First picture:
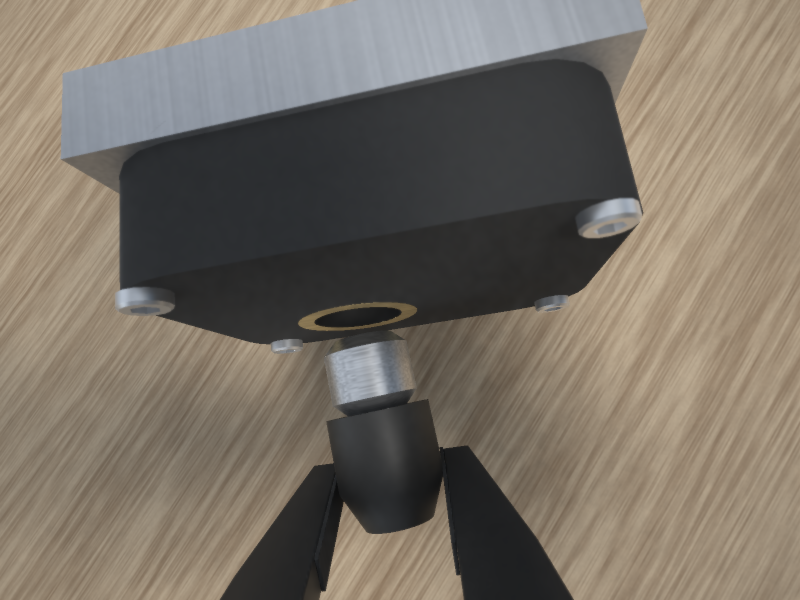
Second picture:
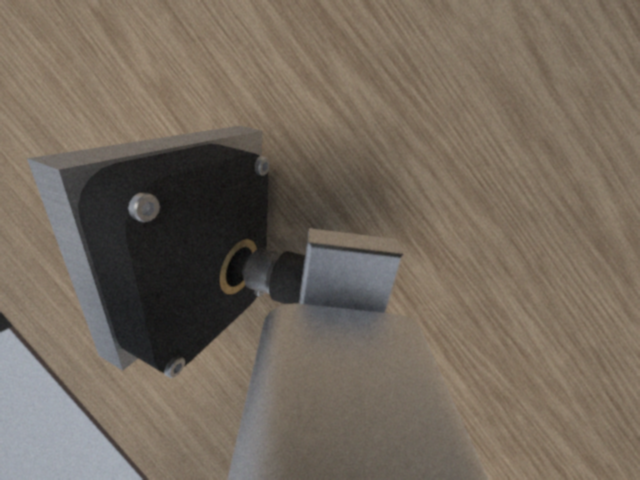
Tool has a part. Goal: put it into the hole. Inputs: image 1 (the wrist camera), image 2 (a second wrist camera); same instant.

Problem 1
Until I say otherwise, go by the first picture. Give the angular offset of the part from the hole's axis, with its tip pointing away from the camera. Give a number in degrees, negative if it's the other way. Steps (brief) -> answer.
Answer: Tip at (363, 337)
30 mm back along its center line: (395, 498)
If it were straight, that would be at (382, 501)
The difference has a component of 0.8 px farther from the camera
At about 0.84 px/mm, that's 0.8 / 0.84 = 1.0 mm
Its tail end leans asin(1.0 / 30) = 2° that way, so its tip points closer to the camera
Final answer: -2

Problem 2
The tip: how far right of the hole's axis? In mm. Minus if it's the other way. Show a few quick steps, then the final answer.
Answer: Tip at (363, 337), hole at (358, 317)
Gap along the axis ≈ 3.5 mm
Pushed straight in, it lands at (361, 320)
Its miss has a component of 2.3 px right
Scale that way ≈ 5.21 px/mm
Offset = 2.3 / 5.21 = 0.4 mm
Final answer: 0.4

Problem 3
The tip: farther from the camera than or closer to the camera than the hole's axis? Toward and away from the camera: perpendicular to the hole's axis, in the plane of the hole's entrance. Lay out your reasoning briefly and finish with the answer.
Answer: The first picture: tip at (363, 337), hole at (358, 317)
The second picture: tip at (251, 266), hole at (239, 266)
Let g be the gap along the axis, d the offset away from the first picture's camera, and s the offset to the right in the first picture
s ≈ 0.5 mm
In the first picture it looks 3.9 mm out along the axis: 0.98 g + 0.2 d = 3.9
In the second picture it looks -1.6 mm across the axis (down is positive): -0.49 d - 0.87 s = -1.6
Solving: g = 3.5 mm, d = 2.4 mm
Final answer: farther

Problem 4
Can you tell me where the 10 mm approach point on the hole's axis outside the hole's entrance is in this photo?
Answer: (364, 370)

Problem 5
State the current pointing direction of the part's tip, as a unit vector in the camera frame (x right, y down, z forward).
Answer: [-0.21, -0.96, 0.19]

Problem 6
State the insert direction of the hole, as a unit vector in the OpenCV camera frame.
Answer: [-0.13, -0.96, 0.23]

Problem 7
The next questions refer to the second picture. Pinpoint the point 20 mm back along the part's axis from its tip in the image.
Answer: (296, 279)

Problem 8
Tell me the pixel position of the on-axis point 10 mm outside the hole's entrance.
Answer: (261, 275)

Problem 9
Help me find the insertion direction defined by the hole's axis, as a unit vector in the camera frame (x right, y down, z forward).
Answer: [-0.90, -0.30, 0.33]

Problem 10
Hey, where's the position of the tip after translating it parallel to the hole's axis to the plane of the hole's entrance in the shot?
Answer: (243, 264)

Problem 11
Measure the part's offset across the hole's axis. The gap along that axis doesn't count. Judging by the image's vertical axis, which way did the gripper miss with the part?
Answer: Up

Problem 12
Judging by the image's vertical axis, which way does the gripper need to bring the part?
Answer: Down
